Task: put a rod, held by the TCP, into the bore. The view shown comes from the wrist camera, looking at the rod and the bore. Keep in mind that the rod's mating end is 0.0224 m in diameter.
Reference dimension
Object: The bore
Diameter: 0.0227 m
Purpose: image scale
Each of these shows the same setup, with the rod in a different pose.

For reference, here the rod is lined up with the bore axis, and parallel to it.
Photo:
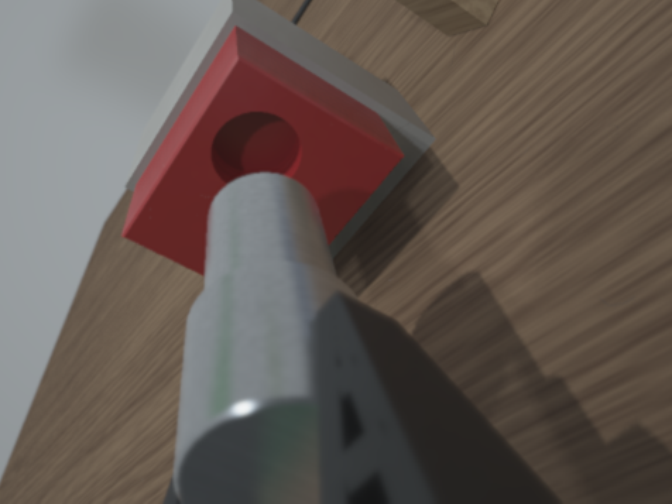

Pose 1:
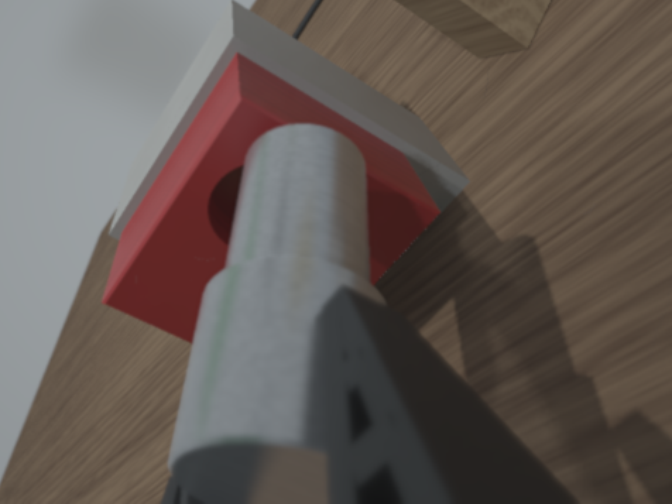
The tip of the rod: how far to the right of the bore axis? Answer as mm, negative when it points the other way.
10
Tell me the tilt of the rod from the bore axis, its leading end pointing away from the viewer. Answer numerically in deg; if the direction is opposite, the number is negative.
-14
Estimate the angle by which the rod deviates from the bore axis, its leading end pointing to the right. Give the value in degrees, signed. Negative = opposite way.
12
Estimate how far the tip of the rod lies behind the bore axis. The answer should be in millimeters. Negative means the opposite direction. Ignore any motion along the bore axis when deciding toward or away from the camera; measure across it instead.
-11
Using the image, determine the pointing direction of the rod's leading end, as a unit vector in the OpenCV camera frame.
[0.15, -0.67, 0.72]

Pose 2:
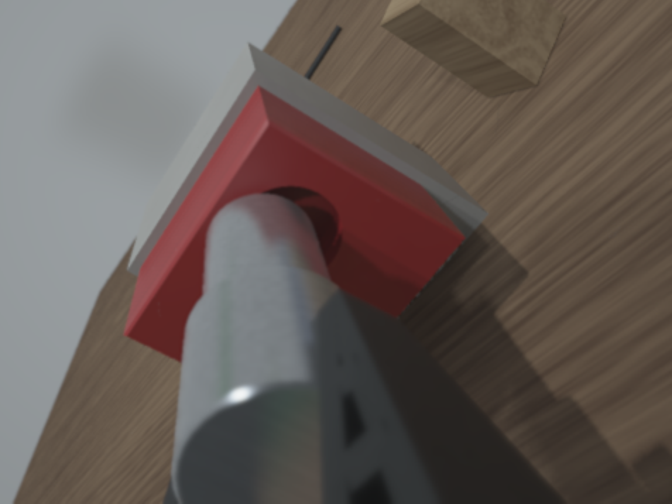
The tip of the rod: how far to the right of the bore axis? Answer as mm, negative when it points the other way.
-6
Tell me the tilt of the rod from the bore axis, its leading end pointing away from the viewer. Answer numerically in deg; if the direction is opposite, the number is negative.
0
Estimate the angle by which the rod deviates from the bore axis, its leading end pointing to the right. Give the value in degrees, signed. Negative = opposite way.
0
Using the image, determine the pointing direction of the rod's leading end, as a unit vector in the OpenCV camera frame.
[0.00, -0.36, 0.93]

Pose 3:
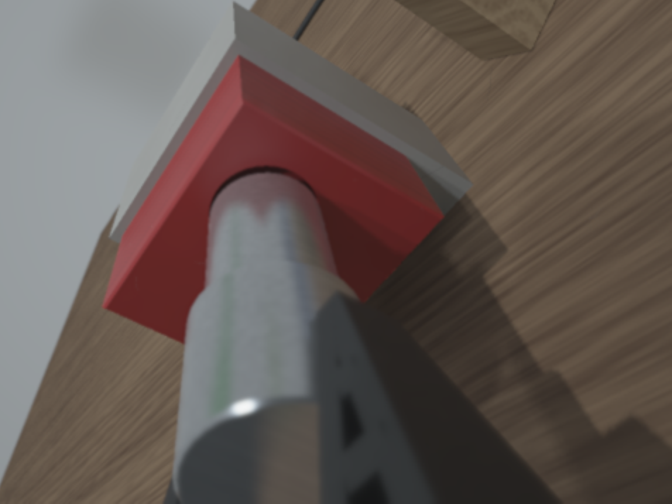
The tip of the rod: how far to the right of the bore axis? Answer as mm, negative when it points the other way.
0
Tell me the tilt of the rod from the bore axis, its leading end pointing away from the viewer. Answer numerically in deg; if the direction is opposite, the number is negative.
0
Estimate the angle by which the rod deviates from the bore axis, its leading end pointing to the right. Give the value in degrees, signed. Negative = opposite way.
0
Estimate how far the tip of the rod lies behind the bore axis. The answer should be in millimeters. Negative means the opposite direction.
0
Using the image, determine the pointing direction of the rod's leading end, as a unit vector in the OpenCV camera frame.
[0.01, -0.46, 0.89]

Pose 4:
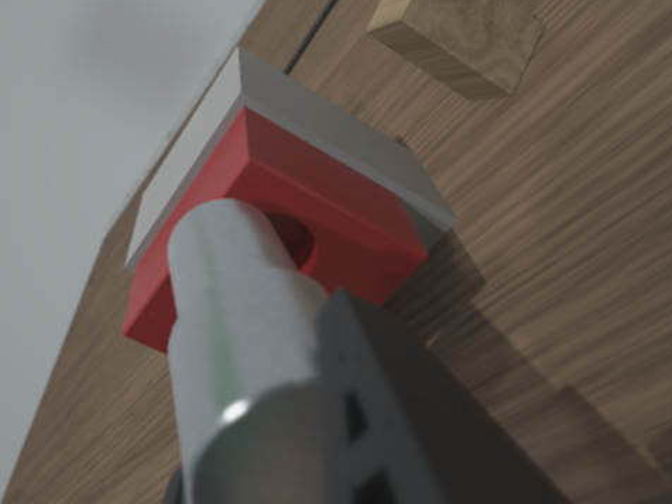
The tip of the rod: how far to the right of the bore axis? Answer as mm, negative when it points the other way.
-10
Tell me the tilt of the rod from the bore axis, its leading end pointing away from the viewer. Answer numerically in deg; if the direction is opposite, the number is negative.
7
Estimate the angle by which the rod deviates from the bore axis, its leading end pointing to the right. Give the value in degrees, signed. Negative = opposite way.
-11
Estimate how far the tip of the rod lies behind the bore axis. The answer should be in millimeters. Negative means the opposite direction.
-10
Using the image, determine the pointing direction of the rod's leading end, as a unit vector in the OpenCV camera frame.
[-0.18, -0.34, 0.92]

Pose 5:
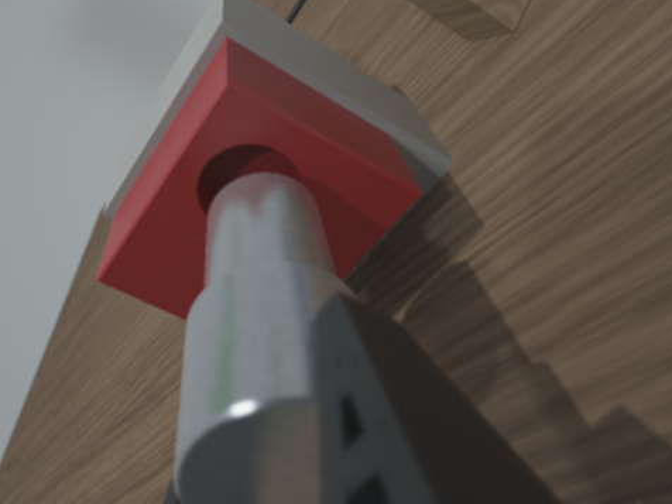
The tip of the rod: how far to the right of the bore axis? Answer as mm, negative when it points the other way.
2
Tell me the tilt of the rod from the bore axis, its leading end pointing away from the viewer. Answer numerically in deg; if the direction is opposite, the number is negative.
2
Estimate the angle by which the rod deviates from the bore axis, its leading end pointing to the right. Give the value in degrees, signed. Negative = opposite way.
0
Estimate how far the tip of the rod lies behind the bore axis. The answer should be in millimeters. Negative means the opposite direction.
2
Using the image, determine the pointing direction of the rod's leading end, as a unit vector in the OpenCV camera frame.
[0.00, -0.46, 0.89]
